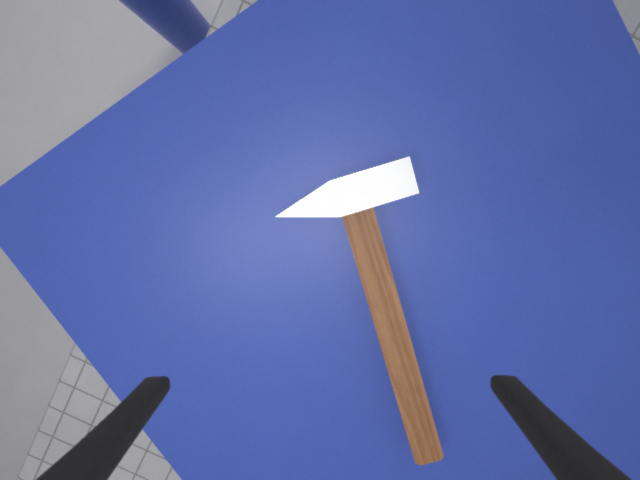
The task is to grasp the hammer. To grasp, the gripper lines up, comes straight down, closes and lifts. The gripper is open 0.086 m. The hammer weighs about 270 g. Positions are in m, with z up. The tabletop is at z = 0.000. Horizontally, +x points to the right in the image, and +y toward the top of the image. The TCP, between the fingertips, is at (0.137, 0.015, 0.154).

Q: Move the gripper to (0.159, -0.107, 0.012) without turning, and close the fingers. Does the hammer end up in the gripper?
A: No

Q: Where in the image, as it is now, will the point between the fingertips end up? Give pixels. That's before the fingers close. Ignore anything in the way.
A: (359, 442)

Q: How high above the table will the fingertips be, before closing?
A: 0.012 m

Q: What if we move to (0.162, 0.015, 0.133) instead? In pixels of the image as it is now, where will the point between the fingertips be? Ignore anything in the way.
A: (406, 349)

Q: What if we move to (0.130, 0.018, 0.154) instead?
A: (301, 373)
